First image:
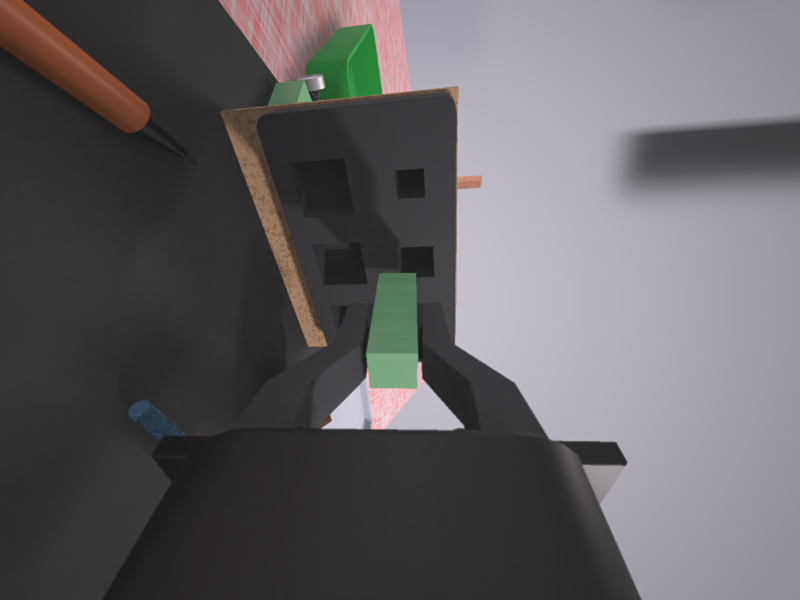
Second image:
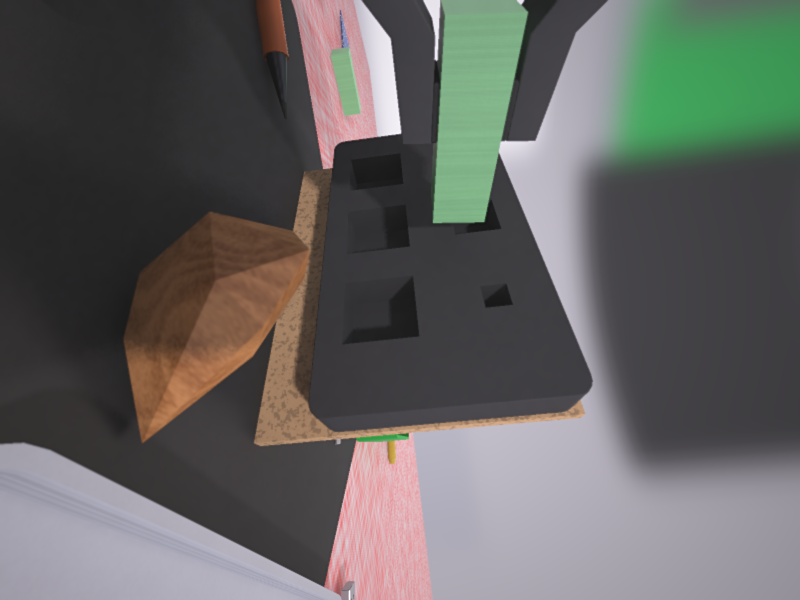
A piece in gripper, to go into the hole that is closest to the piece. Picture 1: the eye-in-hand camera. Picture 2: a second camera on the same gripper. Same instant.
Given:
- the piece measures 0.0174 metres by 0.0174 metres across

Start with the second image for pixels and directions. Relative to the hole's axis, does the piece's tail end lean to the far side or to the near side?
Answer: Far side

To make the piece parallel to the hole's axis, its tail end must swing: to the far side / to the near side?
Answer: Near side

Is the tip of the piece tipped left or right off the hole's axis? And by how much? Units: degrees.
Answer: 4° left

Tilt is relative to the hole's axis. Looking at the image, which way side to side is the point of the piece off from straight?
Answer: Left

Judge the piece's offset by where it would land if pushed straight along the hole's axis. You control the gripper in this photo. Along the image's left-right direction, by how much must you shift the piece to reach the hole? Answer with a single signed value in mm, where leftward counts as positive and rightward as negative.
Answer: -6.9 mm

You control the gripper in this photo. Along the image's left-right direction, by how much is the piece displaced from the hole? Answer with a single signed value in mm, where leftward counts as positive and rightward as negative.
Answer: +6.9 mm

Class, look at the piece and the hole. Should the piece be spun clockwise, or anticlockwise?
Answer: anticlockwise

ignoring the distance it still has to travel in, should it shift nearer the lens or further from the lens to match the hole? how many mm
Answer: further from the lens, 9.0 mm

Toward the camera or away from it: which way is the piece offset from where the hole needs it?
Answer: Toward

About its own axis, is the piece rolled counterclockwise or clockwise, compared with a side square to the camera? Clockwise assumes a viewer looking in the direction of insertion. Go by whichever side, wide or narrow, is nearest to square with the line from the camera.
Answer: Counterclockwise
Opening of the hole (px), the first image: (416, 262)
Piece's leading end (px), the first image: (398, 288)
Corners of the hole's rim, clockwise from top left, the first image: (396, 247), (433, 246), (434, 276), (400, 277)
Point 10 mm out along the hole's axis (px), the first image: (414, 273)
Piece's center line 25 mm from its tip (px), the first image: (396, 319)
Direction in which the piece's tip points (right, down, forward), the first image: [0.03, -0.56, 0.83]
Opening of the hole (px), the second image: (474, 216)
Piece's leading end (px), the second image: (456, 207)
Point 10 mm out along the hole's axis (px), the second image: (476, 195)
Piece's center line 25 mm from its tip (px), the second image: (464, 136)
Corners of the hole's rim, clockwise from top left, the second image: (448, 204), (491, 199), (501, 228), (455, 234)
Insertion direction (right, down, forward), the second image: [0.11, 0.57, 0.82]
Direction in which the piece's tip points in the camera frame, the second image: [0.03, 0.62, 0.78]
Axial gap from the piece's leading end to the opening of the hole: 12.0 mm
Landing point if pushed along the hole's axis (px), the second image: (455, 231)
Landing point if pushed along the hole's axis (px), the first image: (400, 275)

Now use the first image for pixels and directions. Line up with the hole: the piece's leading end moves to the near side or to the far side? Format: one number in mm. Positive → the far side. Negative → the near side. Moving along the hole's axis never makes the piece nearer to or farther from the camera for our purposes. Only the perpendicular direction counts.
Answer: -8.9

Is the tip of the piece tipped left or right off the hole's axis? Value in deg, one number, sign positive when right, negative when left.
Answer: -4

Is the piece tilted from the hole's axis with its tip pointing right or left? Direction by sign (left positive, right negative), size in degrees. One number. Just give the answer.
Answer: 4
